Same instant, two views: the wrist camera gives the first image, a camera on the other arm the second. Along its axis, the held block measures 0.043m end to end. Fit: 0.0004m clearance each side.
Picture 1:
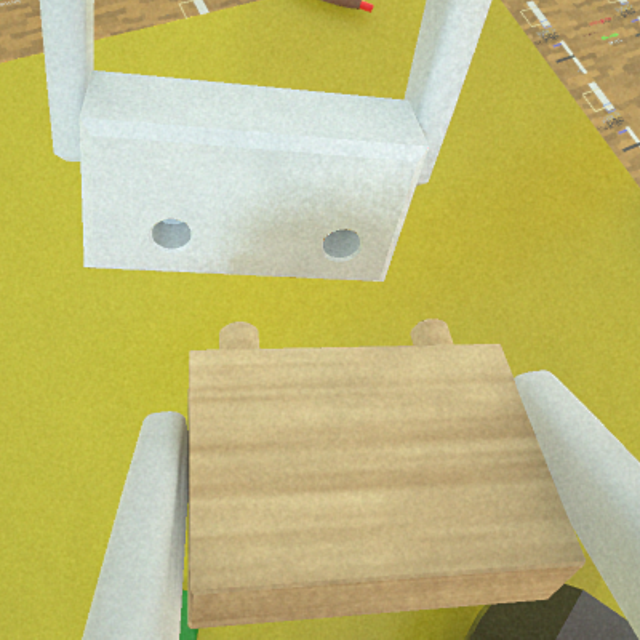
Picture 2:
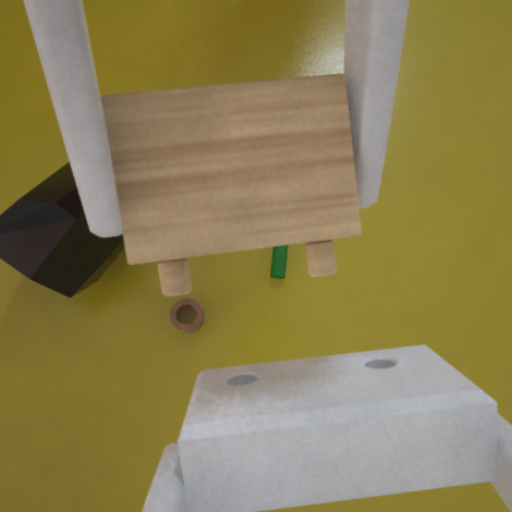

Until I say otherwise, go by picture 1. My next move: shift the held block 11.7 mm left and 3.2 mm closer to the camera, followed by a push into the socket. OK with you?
Not yet. Swing the held block's back end 5 degrees closer to the camera, pivoting on its leading end. Roll it 3 degrees clockwise, as seen from its back end. Then make that move, and guide it straight in.

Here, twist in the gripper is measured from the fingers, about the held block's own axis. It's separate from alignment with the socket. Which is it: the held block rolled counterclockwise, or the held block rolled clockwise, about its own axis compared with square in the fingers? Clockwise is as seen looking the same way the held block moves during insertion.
clockwise
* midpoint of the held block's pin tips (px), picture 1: (335, 329)
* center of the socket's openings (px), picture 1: (258, 241)
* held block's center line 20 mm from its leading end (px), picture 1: (355, 436)
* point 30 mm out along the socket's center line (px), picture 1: (269, 363)
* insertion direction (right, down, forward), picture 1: [-0.09, -0.62, 0.78]
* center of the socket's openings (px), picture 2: (311, 370)
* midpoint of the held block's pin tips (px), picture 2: (251, 284)
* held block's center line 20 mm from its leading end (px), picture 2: (239, 197)
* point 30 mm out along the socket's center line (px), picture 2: (300, 246)
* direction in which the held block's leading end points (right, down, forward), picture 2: [0.12, 0.99, 0.11]
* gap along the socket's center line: 22.3 mm
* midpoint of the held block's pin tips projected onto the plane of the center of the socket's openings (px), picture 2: (261, 375)
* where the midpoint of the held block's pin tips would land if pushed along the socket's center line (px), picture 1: (318, 244)

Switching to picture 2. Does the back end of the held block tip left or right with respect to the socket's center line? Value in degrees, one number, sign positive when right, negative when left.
-2

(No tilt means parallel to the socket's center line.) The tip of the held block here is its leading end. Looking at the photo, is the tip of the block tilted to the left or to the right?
To the right.

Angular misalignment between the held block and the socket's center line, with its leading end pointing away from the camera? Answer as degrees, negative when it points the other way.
-5
